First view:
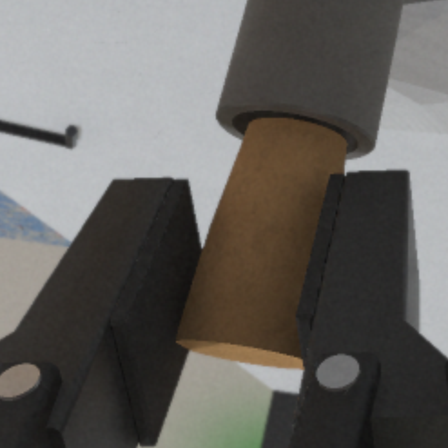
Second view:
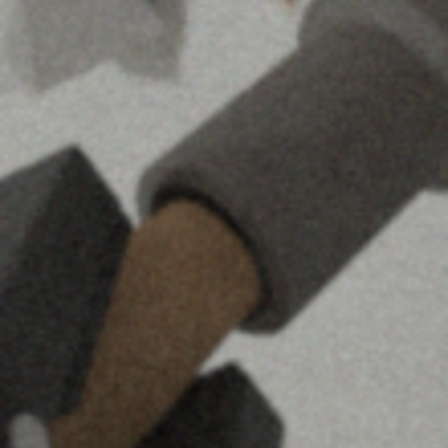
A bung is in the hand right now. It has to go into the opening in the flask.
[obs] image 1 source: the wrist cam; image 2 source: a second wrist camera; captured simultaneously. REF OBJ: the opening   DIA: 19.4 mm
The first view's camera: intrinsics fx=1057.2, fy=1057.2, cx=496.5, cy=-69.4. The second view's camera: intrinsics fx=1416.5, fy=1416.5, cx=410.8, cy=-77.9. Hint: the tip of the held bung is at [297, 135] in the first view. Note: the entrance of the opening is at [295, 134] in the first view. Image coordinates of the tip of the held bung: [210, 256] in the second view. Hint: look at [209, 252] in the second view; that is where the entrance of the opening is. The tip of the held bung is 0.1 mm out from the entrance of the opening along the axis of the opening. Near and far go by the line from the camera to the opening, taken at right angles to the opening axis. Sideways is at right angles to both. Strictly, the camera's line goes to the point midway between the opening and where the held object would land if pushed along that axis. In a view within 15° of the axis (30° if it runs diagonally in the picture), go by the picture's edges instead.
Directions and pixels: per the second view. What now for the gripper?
It's lined up and straight, so push it straight in.
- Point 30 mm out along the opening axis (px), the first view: [246, 342]
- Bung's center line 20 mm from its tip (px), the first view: [266, 270]
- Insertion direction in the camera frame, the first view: [0.13, -0.86, 0.49]
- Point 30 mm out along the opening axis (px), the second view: [6, 432]
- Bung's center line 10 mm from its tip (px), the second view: [148, 311]
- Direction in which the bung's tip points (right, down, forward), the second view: [0.59, -0.45, 0.67]
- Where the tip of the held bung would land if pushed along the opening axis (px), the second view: [211, 255]
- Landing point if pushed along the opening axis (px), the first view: [298, 134]
